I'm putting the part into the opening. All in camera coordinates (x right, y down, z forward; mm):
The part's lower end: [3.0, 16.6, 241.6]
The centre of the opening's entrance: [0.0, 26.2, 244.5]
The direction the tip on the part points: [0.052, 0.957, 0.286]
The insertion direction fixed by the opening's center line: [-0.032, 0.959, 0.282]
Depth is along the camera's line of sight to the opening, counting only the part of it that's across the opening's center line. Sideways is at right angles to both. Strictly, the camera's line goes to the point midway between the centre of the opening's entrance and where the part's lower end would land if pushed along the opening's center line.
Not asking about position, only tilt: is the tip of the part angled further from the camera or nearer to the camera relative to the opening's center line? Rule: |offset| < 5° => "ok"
ok

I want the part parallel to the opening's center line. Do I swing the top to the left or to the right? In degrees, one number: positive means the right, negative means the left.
5

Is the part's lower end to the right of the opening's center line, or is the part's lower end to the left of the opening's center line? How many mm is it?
right, 3 mm
